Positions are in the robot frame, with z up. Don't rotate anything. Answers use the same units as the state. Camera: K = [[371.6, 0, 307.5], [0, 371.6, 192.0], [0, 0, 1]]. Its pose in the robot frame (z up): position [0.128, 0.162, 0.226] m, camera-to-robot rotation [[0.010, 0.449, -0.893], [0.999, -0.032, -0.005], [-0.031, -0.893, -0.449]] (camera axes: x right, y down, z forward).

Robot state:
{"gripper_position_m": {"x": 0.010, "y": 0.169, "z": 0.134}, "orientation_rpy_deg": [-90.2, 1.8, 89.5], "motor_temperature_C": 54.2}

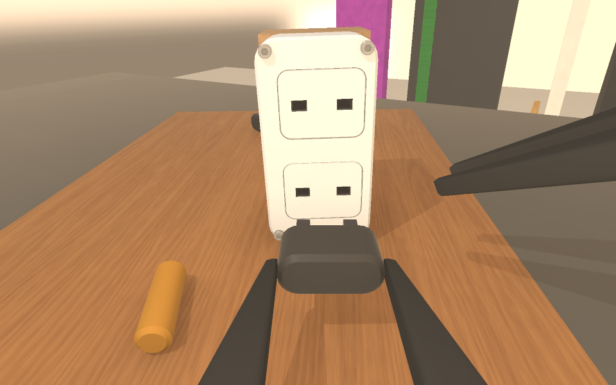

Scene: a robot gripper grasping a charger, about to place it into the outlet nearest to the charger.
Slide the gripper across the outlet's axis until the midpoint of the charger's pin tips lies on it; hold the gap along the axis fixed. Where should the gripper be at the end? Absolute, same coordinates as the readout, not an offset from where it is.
{"x": 0.010, "y": 0.169, "z": 0.137}
